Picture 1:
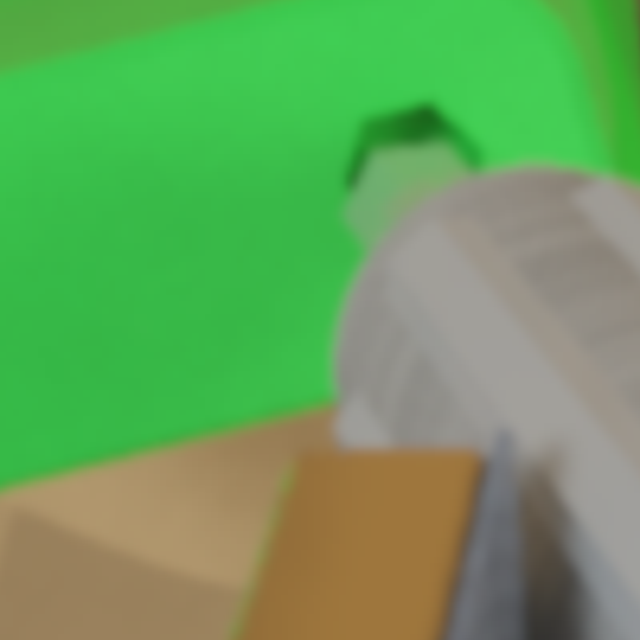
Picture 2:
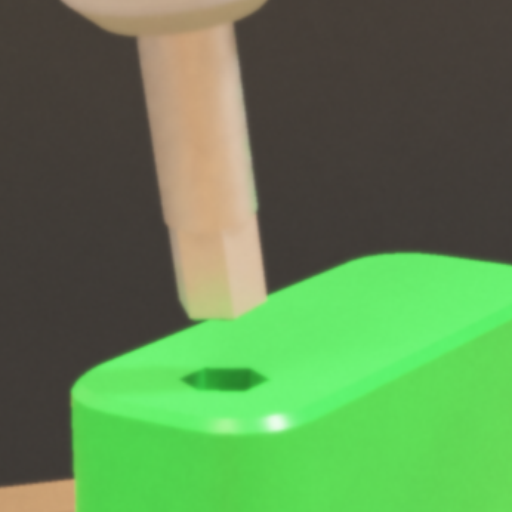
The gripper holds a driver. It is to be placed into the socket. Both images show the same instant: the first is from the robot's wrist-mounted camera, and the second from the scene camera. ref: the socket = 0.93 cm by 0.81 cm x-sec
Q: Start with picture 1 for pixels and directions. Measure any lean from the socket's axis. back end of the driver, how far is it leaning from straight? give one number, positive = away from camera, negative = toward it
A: -5°
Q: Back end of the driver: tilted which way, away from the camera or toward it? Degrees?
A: Toward the camera, 5°
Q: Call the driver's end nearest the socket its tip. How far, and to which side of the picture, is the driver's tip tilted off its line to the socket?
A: 12° to the left
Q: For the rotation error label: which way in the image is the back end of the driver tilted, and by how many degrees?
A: Right, 12°
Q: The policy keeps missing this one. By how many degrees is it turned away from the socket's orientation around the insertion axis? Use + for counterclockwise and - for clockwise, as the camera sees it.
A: -13°
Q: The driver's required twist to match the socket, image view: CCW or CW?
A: CCW
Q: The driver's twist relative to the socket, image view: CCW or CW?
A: CW
